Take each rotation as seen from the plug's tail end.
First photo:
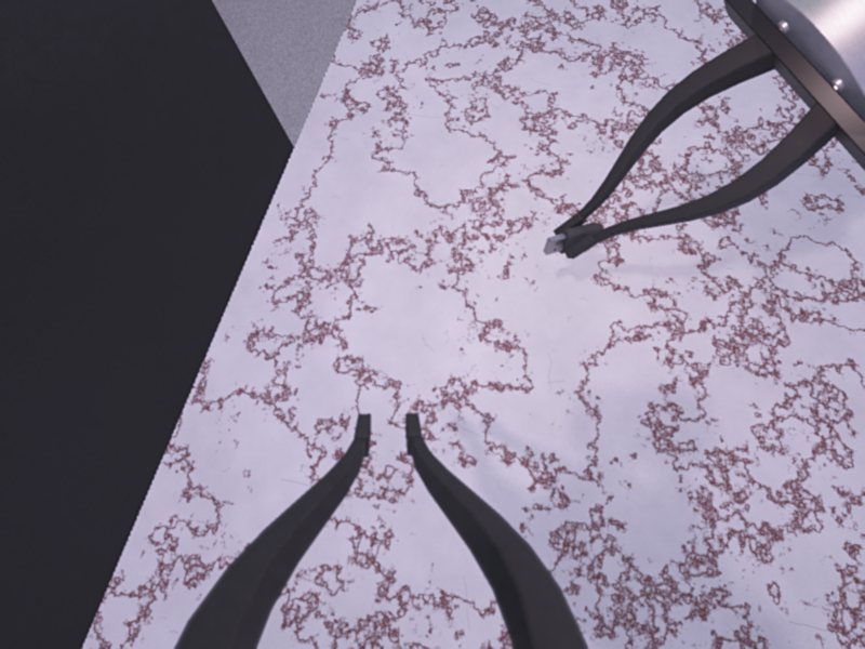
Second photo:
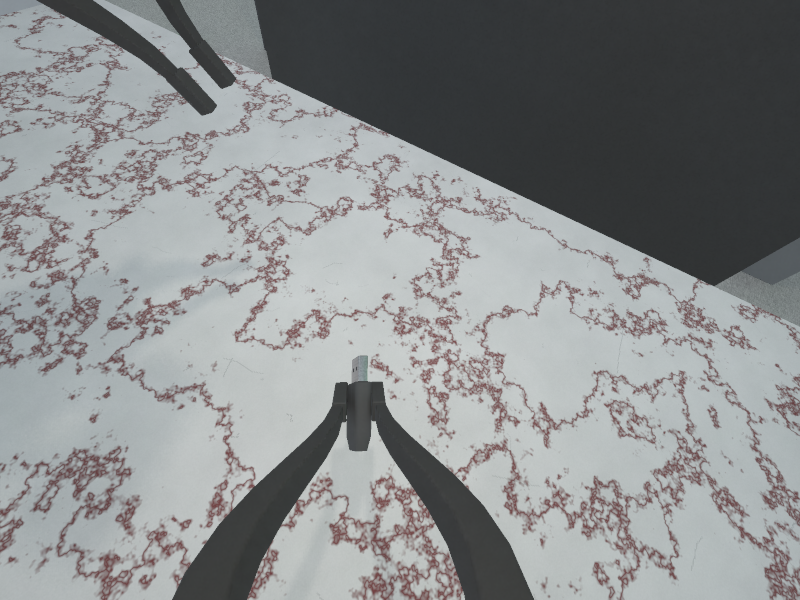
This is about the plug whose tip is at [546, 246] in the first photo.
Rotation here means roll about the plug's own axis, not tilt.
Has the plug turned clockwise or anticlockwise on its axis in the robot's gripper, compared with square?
Clockwise
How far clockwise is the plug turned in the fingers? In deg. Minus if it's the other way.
16
